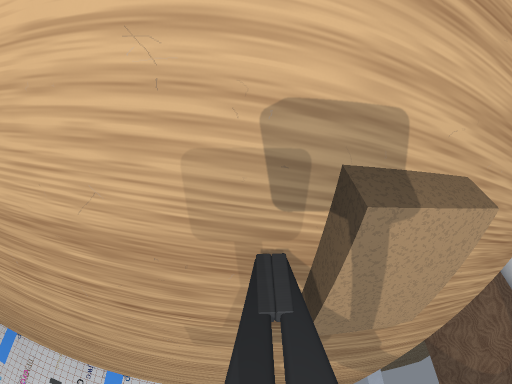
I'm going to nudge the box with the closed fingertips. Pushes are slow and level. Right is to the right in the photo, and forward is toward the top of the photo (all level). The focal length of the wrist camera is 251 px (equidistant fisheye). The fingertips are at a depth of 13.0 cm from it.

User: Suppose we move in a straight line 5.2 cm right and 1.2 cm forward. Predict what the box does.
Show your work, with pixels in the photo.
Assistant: The push goes from (270, 259) to (367, 239).
In the photo, it goes mostly right.
The center of mass is at (391, 265). Projected to the push's height, it's at (386, 255).
The push's line passes above the center of mass.
Pushing right, above the center of mass, turns it clockwise.
Answer: It slides, and turns clockwise by about 20° (seen from above).
